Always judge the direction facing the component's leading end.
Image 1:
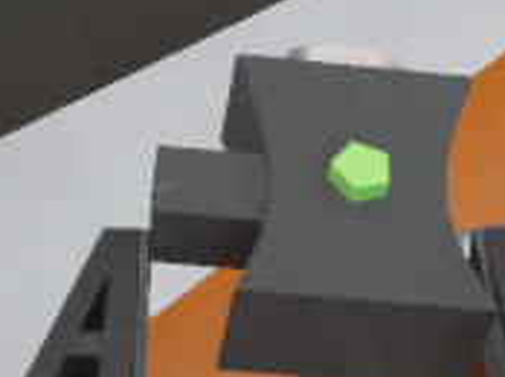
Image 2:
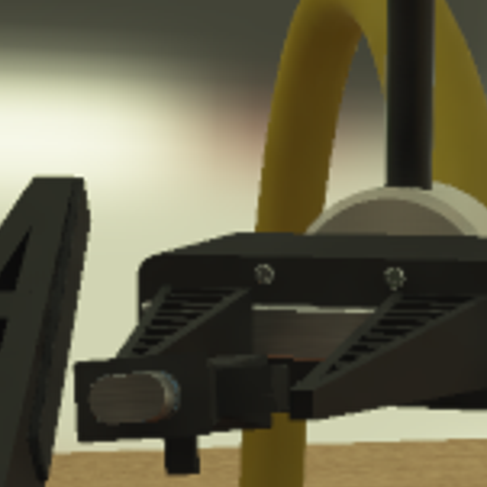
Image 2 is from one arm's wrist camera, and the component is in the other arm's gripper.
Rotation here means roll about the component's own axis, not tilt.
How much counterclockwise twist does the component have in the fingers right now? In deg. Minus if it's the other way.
+6.7
